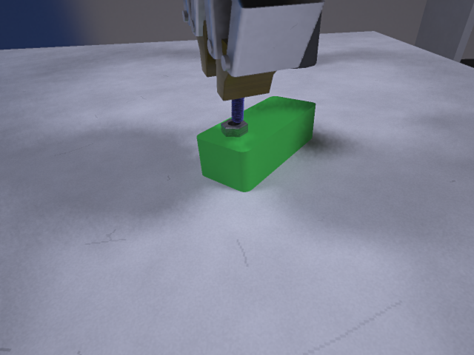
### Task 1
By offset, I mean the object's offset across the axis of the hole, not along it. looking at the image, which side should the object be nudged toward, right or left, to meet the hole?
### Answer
left

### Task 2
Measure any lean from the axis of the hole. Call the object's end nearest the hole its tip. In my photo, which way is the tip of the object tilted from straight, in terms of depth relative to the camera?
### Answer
Away from the camera

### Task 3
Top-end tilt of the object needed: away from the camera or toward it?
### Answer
The top end needs tilting 11° away from the camera.
